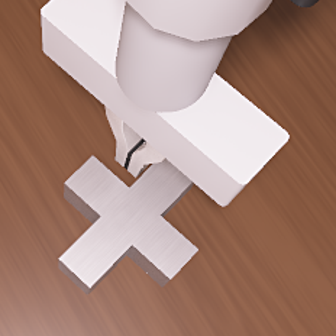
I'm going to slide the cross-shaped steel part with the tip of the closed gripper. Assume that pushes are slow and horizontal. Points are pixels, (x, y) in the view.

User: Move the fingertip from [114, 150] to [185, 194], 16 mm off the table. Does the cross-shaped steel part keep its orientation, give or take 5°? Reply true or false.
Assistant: false
